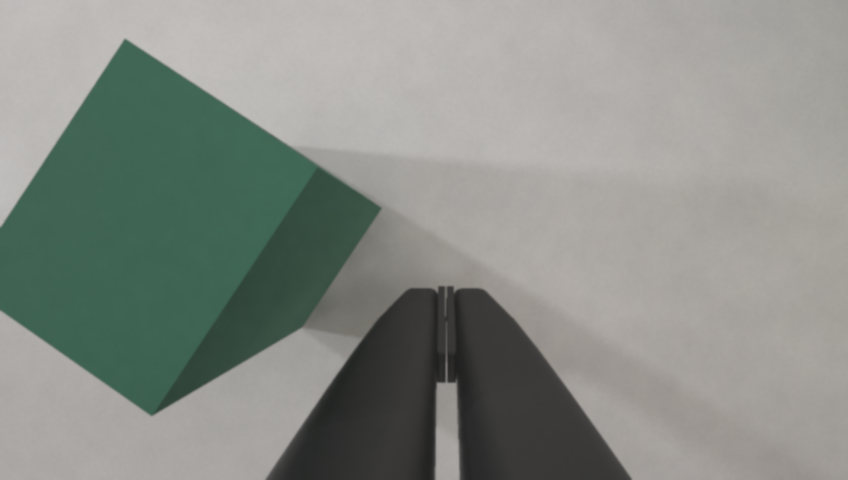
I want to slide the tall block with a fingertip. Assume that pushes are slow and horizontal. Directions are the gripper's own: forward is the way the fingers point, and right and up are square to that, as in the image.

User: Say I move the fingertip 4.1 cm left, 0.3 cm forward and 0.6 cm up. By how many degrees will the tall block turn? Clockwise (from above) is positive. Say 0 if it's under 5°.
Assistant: 46

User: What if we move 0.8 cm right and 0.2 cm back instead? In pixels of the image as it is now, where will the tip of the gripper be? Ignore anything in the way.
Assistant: (480, 305)
